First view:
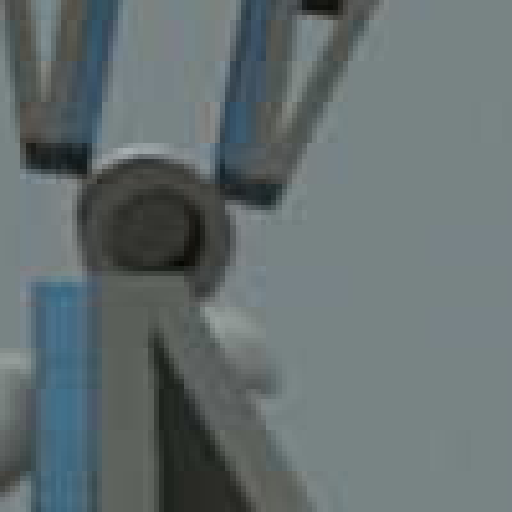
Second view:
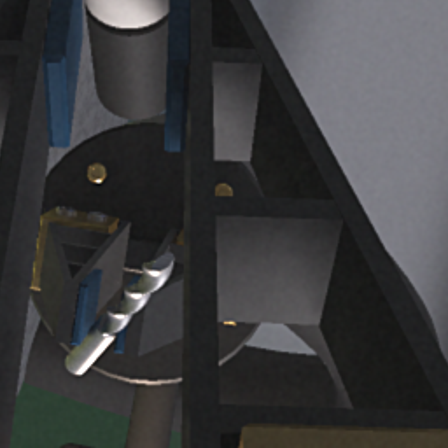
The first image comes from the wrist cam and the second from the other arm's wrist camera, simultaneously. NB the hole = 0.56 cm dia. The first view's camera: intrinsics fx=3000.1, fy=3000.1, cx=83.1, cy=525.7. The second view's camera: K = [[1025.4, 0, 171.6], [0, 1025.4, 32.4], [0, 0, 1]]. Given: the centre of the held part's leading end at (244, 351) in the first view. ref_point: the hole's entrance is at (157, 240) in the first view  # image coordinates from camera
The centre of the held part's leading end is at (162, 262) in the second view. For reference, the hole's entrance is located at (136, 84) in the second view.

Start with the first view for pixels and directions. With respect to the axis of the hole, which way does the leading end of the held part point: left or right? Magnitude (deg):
18° right
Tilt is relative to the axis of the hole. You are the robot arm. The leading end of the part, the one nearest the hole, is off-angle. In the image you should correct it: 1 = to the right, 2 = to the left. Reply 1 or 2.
2
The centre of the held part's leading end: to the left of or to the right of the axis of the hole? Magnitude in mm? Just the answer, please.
2.0 mm right
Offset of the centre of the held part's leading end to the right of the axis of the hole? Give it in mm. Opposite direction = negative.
2.0
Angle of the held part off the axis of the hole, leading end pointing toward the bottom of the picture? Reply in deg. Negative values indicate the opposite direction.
1
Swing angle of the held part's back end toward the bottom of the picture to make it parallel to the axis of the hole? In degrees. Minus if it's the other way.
1
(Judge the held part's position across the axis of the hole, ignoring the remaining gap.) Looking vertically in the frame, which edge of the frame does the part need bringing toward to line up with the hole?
The top edge
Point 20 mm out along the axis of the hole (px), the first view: (168, 260)
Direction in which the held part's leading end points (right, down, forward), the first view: [0.30, -0.13, 0.95]
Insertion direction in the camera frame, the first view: [-0.01, -0.15, 0.99]
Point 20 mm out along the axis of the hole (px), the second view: (142, 162)
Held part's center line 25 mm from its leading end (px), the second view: (123, 307)
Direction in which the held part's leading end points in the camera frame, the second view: [0.30, -0.52, -0.80]
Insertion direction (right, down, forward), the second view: [-0.01, -0.58, -0.82]
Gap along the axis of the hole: 58.0 mm
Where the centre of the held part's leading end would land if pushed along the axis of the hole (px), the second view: (155, 75)
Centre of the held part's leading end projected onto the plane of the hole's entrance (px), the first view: (187, 264)
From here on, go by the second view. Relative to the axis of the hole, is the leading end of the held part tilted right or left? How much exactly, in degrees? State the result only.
18° right
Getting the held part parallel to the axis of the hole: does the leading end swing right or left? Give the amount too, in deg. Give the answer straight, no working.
18° left
